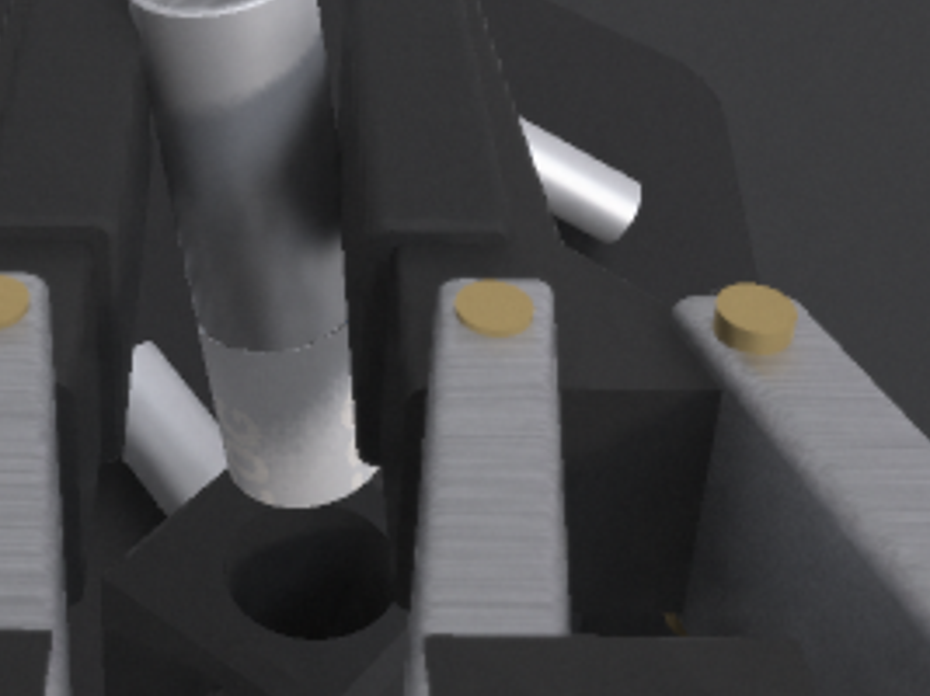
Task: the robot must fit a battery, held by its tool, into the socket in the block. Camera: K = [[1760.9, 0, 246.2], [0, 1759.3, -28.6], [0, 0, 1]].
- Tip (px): (306, 451)
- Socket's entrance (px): (311, 568)
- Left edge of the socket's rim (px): (223, 563)
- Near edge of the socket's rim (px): (309, 639)
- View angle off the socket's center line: 43°
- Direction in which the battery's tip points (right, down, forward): [0.15, 0.87, 0.47]
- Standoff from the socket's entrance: 12.7 mm
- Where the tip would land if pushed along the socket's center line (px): (302, 553)
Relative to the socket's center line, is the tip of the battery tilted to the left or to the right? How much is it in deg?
9° right
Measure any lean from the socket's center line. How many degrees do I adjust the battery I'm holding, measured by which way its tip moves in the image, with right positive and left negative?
-9°
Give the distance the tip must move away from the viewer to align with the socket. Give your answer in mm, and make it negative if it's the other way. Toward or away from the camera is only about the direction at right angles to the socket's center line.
-1.7
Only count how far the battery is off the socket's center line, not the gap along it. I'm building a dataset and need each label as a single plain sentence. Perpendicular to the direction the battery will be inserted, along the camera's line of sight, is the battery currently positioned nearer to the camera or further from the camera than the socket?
It is positioned further from the camera.
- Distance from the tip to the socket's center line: 2.0 mm
